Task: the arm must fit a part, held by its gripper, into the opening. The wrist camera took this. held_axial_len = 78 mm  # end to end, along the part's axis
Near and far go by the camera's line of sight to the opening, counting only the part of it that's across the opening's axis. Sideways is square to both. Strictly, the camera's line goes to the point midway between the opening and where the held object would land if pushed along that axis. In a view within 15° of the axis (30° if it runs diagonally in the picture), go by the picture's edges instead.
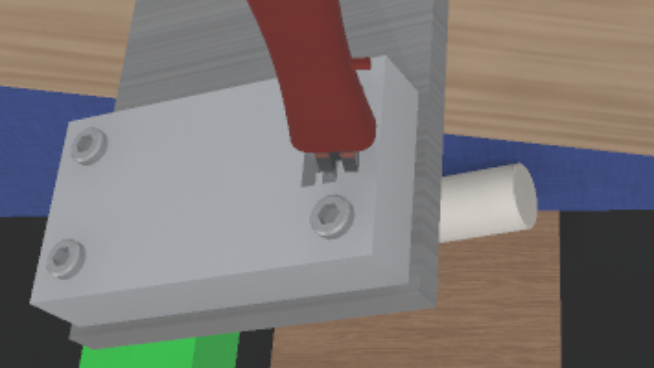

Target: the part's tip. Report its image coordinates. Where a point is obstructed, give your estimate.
[340, 156]
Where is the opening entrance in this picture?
[320, 166]
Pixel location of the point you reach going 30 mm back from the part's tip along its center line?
[300, 18]
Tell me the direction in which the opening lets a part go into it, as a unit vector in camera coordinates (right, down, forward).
[0.38, 0.44, 0.81]
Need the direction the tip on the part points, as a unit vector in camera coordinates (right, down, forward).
[0.03, 0.47, 0.88]
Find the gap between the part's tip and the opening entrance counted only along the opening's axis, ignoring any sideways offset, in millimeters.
2.2 mm
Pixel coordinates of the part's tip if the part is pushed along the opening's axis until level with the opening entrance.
[348, 163]
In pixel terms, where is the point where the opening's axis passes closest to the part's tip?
[311, 159]
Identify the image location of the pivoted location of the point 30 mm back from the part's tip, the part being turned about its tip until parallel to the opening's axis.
[202, 30]
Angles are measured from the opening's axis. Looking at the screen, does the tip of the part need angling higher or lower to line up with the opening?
Higher
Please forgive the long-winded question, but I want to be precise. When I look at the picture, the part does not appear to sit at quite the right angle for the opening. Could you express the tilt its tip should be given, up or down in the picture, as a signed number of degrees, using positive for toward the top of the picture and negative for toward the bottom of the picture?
+14°
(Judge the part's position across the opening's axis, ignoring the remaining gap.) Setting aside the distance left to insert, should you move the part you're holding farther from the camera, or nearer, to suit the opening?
Farther
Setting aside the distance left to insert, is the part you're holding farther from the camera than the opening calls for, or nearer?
Nearer
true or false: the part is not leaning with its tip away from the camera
false
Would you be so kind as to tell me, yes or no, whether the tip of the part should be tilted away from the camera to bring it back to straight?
No
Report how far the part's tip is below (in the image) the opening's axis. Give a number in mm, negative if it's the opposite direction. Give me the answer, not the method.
-2.7
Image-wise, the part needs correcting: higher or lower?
Lower
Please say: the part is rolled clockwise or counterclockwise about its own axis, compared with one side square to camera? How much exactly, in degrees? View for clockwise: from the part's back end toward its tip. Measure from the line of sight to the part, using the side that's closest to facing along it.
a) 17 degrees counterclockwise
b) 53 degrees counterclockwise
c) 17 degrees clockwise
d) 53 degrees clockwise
c
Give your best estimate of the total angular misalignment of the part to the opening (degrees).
21 degrees
